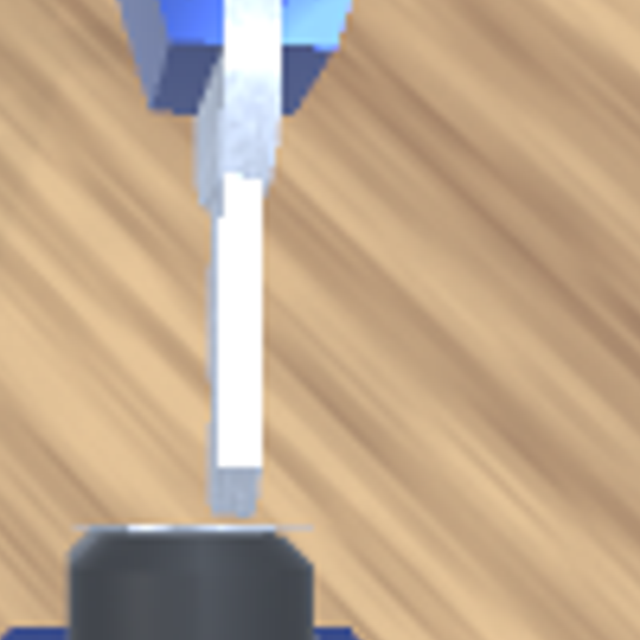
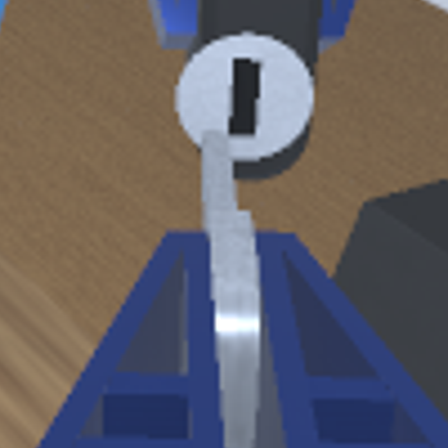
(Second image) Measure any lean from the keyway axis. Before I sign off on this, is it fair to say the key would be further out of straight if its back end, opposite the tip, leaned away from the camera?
Yes
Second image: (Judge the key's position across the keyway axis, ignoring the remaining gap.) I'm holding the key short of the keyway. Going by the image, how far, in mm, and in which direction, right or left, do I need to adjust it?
4 mm, right
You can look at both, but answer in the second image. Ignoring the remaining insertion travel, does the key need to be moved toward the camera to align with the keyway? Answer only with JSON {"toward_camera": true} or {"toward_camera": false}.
{"toward_camera": true}
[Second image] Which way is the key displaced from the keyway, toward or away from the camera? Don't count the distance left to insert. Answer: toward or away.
away
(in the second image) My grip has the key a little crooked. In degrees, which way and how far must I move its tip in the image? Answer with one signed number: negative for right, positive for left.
2°
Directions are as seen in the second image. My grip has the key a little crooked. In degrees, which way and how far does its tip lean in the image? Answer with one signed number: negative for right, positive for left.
-2°
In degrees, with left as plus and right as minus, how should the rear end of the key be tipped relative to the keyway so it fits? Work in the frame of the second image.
-2°
